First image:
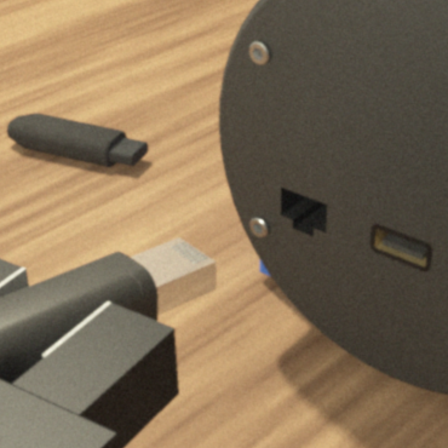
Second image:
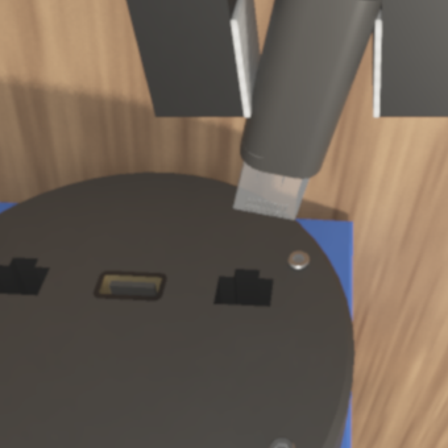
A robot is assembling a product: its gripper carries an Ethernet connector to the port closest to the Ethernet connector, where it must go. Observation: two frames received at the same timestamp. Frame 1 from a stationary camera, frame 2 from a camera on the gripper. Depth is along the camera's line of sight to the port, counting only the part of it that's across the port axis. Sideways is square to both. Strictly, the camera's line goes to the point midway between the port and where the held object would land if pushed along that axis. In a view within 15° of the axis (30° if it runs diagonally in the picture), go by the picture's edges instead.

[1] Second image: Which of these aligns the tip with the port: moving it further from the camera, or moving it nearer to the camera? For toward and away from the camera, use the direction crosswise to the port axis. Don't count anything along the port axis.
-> further

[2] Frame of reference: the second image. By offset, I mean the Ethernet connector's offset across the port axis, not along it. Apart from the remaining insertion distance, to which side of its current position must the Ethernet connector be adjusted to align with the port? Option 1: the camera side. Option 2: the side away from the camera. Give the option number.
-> 2

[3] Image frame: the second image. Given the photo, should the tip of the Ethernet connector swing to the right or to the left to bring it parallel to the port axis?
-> right

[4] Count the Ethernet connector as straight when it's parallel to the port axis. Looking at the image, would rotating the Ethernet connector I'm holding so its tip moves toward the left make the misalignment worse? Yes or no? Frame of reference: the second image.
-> Yes

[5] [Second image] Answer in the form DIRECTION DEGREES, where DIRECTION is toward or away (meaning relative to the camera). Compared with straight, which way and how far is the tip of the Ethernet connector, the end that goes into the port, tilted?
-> away 4.2

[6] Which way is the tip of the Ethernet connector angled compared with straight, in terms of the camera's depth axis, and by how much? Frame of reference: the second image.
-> Away from the camera, 4.2°

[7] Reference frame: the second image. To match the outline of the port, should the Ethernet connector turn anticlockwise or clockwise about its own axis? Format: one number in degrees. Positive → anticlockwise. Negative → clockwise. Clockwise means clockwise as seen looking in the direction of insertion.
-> 0.0

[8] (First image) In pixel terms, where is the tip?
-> (198, 262)

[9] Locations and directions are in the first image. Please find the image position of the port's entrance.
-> (303, 210)

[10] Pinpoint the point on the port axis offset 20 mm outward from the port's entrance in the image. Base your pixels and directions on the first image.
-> (247, 250)

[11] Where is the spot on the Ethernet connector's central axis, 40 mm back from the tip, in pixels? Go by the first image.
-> (20, 338)

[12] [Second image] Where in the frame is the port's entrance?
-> (244, 291)

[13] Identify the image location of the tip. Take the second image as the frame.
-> (265, 201)

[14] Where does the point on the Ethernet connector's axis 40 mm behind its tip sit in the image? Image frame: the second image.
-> (316, 35)

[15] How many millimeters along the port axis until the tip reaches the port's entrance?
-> 29.5 mm

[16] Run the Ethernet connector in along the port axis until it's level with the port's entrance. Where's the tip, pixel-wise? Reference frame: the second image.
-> (267, 292)

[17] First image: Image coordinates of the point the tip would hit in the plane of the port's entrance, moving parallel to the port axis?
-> (284, 202)

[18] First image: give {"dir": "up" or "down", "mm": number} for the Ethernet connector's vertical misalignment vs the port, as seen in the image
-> {"dir": "up", "mm": 3.8}

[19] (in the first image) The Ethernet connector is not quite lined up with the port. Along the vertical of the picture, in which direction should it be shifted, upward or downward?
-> Downward
